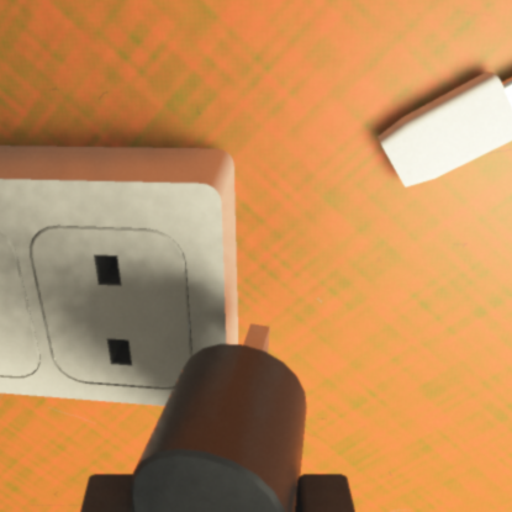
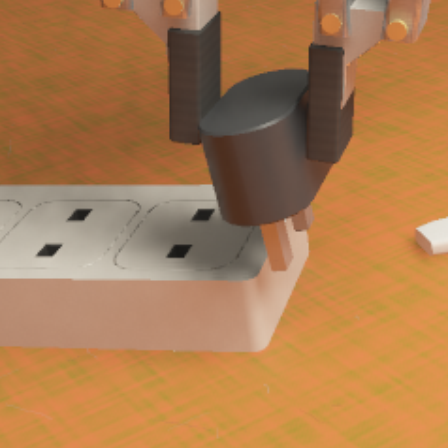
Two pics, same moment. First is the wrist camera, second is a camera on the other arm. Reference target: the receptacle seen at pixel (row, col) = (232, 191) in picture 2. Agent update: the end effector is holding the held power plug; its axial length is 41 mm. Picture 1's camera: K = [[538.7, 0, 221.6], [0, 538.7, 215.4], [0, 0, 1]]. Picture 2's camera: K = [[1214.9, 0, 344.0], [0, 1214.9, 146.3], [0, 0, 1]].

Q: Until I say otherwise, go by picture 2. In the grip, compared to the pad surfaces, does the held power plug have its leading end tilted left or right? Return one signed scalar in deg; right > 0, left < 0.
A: 15
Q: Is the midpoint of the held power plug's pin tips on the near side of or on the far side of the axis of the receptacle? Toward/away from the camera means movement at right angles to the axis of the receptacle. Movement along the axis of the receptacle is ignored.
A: near side
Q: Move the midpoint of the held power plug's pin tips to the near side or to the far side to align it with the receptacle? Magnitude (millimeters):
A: far side, 22 mm
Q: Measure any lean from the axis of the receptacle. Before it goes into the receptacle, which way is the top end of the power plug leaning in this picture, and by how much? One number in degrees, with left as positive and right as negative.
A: 6°
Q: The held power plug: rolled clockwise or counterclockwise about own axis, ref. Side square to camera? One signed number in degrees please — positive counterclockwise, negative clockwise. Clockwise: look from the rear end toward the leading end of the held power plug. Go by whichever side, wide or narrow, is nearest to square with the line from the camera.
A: -21
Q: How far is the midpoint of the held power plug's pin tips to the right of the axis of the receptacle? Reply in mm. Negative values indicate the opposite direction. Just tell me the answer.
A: 27
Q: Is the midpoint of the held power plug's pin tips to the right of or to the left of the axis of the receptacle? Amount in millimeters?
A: right, 27 mm
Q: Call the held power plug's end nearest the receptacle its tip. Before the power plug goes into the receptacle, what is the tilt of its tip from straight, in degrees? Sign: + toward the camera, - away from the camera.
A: +2°
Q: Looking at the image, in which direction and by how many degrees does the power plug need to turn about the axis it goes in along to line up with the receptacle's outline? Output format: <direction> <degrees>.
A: counterclockwise 2
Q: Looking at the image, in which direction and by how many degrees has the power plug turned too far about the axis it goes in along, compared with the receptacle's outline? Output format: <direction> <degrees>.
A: clockwise 2
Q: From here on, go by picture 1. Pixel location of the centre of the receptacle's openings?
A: (114, 312)
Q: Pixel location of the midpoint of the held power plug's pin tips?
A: (258, 375)
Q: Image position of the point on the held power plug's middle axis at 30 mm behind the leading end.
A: (223, 495)
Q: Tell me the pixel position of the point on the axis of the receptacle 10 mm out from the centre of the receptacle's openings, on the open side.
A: (98, 341)
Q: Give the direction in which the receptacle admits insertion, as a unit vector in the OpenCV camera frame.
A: [0.14, -0.43, 0.89]
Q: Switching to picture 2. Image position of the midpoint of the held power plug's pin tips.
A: (294, 245)
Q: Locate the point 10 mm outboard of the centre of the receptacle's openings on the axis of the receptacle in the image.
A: (186, 199)
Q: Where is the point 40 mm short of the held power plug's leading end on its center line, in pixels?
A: (258, 101)
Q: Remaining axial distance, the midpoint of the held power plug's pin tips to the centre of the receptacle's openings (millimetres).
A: 3 mm
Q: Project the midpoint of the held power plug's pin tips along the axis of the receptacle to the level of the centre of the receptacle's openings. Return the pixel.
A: (295, 255)
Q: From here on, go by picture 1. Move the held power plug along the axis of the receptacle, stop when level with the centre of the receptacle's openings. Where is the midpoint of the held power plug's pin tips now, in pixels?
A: (259, 367)
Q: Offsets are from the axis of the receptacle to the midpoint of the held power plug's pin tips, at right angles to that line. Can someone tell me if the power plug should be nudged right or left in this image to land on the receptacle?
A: It should be nudged left.
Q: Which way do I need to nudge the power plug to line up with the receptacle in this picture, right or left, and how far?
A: Left, 34 mm
